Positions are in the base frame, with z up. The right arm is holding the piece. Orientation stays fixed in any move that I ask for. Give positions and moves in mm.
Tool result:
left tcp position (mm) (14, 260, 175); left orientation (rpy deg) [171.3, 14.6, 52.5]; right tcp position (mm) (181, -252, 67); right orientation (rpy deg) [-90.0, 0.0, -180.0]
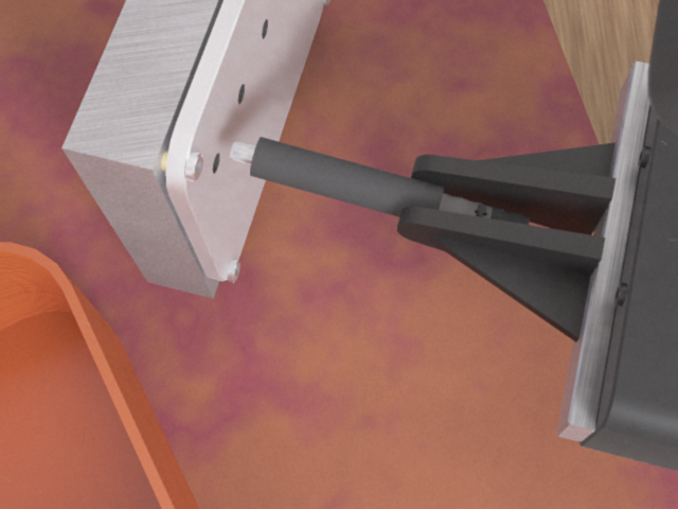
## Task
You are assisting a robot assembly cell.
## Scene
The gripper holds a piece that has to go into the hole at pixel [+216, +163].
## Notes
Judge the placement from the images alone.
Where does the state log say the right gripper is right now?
(181, -252, 67)
